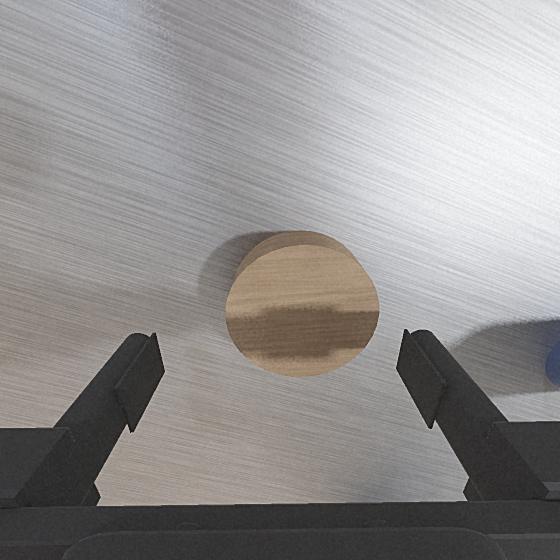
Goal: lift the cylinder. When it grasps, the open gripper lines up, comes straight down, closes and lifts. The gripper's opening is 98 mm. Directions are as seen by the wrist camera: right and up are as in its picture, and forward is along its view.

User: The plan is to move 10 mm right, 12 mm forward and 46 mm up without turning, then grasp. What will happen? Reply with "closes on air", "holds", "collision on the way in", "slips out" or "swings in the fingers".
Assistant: slips out

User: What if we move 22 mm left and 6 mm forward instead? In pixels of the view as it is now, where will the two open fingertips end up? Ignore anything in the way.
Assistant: (116, 348) and (342, 345)

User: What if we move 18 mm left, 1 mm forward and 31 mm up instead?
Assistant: (118, 275) and (354, 272)

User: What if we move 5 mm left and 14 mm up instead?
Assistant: (149, 319) and (388, 316)
